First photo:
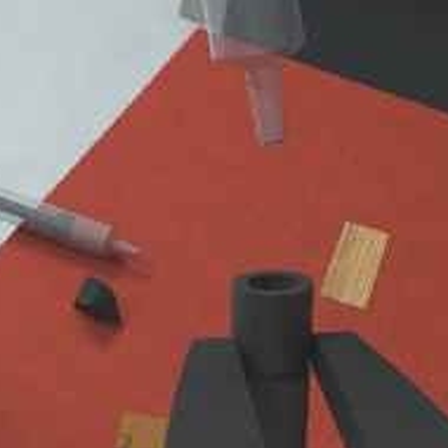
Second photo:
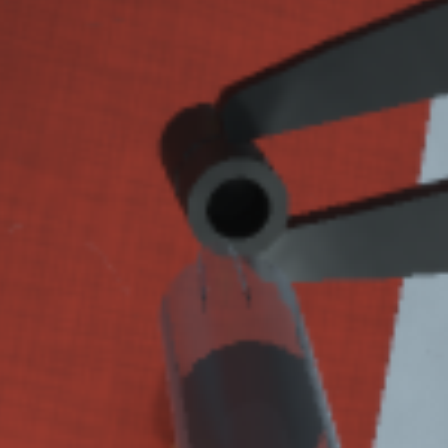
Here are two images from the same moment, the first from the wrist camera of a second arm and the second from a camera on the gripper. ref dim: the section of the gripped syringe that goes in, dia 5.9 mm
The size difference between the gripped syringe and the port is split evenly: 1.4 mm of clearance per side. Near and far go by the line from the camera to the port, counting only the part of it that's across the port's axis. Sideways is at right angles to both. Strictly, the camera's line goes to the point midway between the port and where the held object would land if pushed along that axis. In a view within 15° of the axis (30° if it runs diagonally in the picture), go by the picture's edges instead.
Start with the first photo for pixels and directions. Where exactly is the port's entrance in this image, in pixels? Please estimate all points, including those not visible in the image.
x=272, y=282
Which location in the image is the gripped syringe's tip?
x=273, y=142
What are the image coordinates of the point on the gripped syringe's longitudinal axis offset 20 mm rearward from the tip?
x=254, y=27
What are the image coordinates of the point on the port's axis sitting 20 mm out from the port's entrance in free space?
x=274, y=167
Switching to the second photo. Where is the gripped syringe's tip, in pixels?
x=216, y=258
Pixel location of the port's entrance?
x=238, y=208
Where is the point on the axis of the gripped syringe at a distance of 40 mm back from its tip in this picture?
x=250, y=415
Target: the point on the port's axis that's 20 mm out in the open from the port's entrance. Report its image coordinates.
x=260, y=246
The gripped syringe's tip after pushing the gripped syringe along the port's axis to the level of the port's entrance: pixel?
x=195, y=213
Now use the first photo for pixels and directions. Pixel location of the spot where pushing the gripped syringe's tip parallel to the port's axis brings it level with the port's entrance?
x=271, y=271
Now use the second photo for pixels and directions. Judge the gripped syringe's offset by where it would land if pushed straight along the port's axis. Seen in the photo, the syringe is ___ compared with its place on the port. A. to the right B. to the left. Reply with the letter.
B
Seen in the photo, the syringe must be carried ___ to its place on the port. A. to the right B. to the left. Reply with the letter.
A
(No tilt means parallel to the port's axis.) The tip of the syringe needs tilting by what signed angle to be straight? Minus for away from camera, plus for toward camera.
-8°
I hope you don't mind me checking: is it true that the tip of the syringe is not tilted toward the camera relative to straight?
No
